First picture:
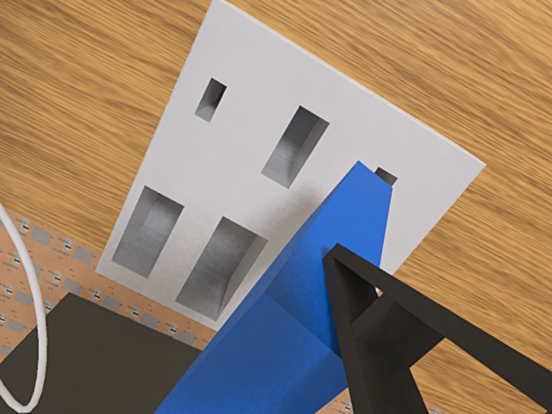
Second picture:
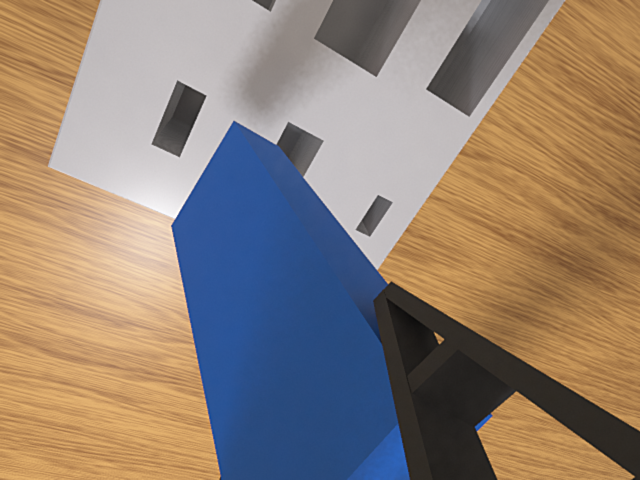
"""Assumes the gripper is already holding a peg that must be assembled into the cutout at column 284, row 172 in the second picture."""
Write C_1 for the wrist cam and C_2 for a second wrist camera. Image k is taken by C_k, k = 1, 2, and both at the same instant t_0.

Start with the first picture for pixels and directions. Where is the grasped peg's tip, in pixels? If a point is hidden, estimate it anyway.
(342, 211)
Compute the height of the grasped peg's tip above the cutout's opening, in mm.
46 mm
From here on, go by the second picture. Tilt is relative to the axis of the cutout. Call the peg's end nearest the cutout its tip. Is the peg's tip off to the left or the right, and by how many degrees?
The left, 14°
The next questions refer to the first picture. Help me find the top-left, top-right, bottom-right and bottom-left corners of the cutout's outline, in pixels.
(299, 105), (330, 123), (288, 189), (260, 173)
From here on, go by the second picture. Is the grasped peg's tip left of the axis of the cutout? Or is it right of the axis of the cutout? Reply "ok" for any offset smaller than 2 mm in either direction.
Left
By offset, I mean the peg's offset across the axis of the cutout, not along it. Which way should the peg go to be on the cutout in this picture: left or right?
right
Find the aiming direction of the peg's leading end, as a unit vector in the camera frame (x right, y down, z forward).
[-0.36, -0.53, 0.77]
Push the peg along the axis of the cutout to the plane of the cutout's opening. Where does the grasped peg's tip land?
(232, 145)
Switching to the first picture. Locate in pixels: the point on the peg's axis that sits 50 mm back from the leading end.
(313, 263)
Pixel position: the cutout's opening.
(293, 149)
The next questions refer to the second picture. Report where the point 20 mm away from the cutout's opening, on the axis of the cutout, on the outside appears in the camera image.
(286, 189)
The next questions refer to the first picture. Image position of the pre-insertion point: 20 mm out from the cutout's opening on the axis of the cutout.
(292, 160)
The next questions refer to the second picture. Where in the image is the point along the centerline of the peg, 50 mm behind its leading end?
(266, 279)
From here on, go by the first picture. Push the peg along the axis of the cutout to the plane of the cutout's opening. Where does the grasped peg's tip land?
(334, 174)
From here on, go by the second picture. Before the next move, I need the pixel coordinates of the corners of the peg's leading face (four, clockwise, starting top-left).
(233, 120), (278, 145), (216, 242), (170, 225)
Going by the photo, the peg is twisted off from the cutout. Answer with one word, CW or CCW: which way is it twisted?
CW
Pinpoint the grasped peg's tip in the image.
(224, 185)
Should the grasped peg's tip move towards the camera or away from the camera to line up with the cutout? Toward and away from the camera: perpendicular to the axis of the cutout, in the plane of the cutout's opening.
Away
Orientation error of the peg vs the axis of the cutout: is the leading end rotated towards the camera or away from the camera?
Towards
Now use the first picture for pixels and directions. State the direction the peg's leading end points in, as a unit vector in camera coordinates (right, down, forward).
[0.32, -0.28, 0.91]
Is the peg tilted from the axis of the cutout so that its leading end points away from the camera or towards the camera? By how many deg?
Away, 7 degrees
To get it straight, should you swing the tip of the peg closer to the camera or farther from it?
closer
